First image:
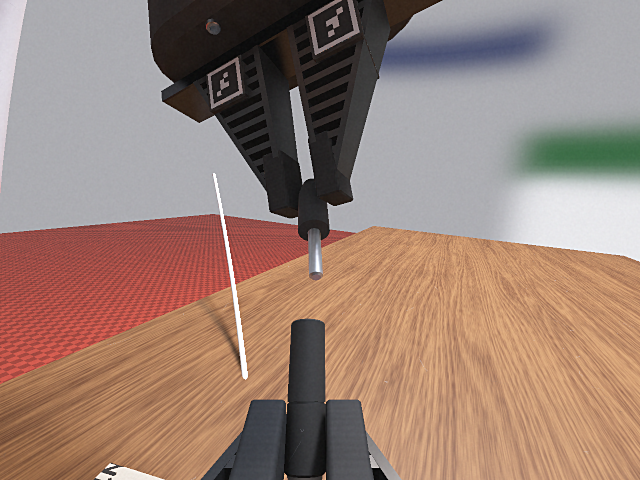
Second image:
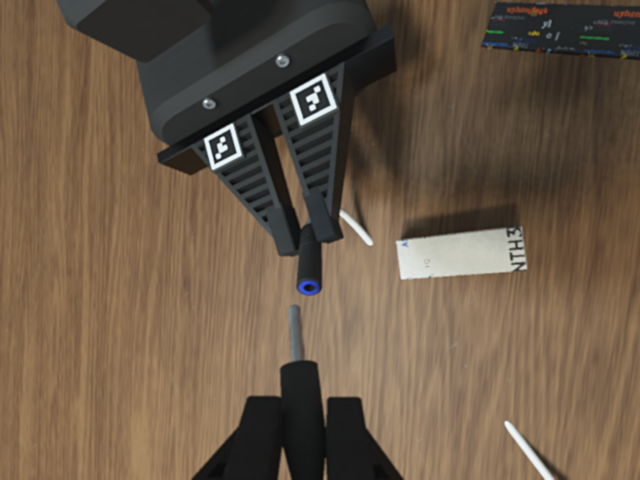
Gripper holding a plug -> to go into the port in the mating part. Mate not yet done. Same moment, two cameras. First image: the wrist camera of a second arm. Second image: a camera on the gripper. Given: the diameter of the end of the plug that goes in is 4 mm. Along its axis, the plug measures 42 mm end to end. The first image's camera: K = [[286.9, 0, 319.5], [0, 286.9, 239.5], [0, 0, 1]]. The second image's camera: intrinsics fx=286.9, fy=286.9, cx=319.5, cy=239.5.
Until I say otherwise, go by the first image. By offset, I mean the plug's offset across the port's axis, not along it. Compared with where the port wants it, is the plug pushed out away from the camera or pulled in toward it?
Pulled in
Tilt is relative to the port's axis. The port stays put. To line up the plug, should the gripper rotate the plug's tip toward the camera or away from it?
Rotate the tip 12° away from the camera.
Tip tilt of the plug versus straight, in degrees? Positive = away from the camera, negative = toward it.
-12°
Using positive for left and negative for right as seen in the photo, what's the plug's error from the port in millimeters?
-2 mm
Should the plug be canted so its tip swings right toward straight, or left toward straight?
Left
